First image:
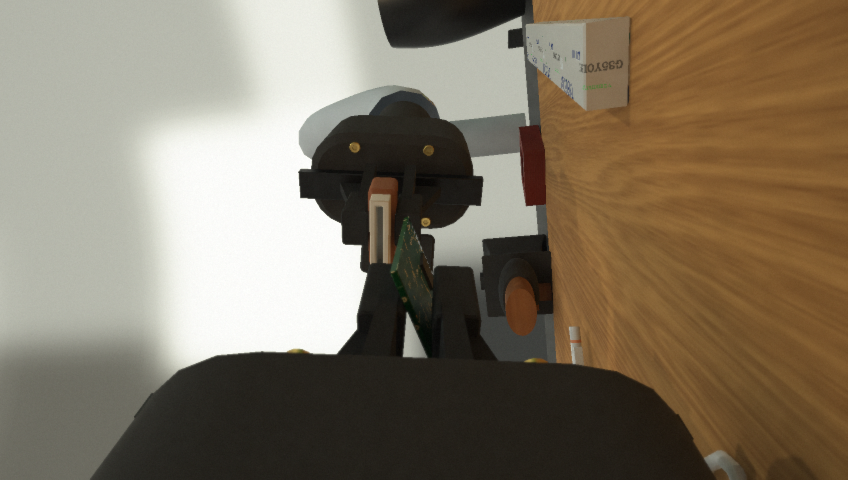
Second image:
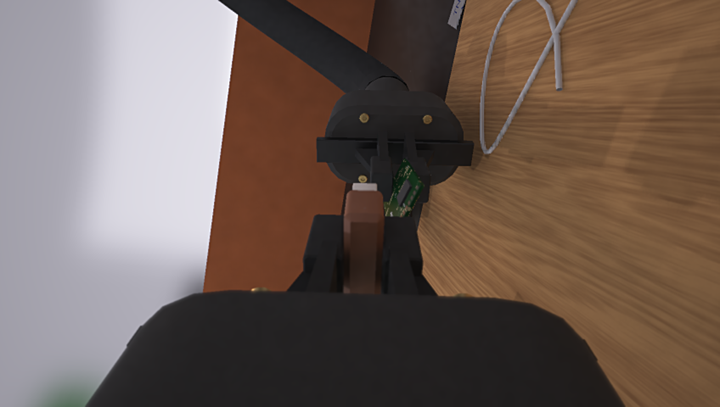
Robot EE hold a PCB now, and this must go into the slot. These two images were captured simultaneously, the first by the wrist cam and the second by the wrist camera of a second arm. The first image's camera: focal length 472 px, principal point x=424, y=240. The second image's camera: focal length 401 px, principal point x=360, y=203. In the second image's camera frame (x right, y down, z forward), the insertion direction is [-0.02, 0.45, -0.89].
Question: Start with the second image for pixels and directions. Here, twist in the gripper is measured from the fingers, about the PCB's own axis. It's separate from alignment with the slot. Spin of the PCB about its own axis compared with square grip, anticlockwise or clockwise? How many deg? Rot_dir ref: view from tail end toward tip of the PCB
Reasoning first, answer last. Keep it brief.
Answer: Across its tip, its midline runs from x=391, y=242 to x=422, y=184
Square in the fingers, that would run from x=405, y=245 to x=408, y=181
So it's rolled about 24° anticlockwise
Answer: anticlockwise, 24 deg

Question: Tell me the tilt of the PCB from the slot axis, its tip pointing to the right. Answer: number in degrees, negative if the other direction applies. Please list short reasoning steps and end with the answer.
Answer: Tip at x=407, y=214
50 mm back along its center line: x=396, y=184
If it were straight, that would be at x=398, y=163
The difference has a component of 2.9 px to the left
At about 2.17 px/mm, that's 2.9 / 2.17 = 1.3 mm
Its tail end leans asin(1.3 / 50) = 1° that way, so its tip points to the right
Answer: +1

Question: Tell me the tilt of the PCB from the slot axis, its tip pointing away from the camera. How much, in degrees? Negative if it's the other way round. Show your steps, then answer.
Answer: Tip at x=407, y=214
50 mm back along its center line: x=396, y=184
If it were straight, that would be at x=398, y=163
The difference has a component of 20.1 px further from the camera
At about 2.0 px/mm, that's 20.1 / 2.0 = 10.0 mm
Its tail end leans asin(10.0 / 50) = 12° that way, so its tip points nearer to the camera
Answer: -12

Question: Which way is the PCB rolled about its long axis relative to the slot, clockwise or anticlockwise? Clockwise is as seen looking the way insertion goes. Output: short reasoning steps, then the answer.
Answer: Across its tip, its midline runs from x=391, y=242 to x=422, y=184
Matched to the slot, that would run from x=405, y=245 to x=408, y=181
So it's rolled about 24° anticlockwise
Answer: anticlockwise

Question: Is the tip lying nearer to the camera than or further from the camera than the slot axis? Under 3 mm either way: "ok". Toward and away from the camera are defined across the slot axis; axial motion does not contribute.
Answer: further

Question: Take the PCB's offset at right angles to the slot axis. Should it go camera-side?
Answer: Yes.
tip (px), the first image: x=419, y=248
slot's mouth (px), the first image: x=379, y=237
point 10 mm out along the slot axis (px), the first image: x=376, y=249
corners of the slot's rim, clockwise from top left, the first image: x=376, y=207, x=382, y=207, x=382, y=266, x=376, y=266
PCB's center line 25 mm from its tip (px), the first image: x=417, y=269
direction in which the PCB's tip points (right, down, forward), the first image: [0.01, -0.24, 0.97]
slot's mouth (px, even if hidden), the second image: x=363, y=224
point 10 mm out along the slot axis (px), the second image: x=364, y=209
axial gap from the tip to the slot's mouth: 12.0 mm
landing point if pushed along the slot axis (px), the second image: x=410, y=232
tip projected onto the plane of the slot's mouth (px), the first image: x=420, y=233

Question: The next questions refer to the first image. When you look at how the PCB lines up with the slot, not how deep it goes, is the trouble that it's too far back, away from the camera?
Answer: No

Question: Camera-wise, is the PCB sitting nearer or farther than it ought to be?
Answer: nearer
